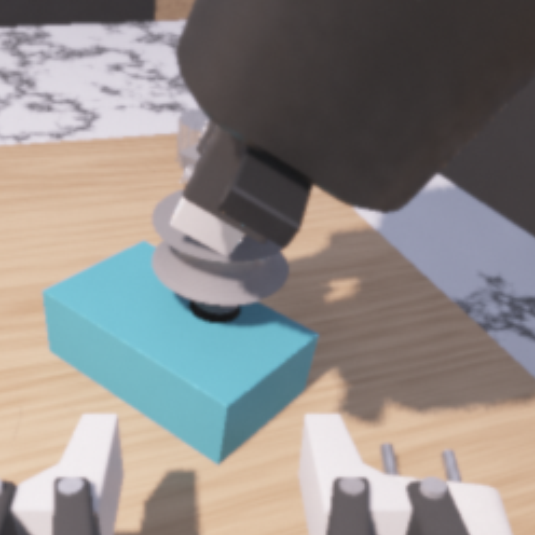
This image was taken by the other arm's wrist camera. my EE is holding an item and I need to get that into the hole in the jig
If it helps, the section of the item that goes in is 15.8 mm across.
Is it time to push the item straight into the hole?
No. Swing the item's top 2° away from the camera, pivoting on its leading end. Move the item 4 mm toward the camera. Then push it straight in.
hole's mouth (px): (215, 307)
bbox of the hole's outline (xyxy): [188, 292, 241, 323]
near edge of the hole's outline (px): (213, 323)
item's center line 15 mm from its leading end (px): (221, 259)
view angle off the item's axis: 54°
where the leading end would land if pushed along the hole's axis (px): (217, 300)
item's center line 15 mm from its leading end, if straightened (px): (222, 258)
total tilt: 3°
